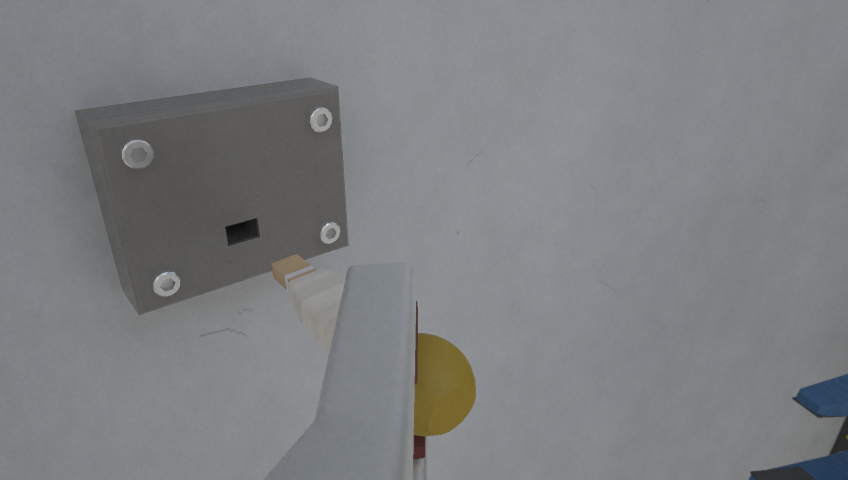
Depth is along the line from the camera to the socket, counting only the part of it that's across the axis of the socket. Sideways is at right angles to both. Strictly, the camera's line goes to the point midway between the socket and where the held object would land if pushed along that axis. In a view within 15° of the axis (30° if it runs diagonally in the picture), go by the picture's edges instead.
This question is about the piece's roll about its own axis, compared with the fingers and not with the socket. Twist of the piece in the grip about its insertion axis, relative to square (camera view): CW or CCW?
CW

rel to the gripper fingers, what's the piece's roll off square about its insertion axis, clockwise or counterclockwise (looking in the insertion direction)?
clockwise

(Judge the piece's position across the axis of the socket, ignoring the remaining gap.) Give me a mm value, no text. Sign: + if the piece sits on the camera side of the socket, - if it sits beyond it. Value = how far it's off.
-4.3

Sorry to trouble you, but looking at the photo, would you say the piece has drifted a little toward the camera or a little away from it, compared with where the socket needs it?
away

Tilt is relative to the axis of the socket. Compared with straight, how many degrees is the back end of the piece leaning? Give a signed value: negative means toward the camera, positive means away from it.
+2°

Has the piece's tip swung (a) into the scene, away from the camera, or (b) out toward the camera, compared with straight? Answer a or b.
b
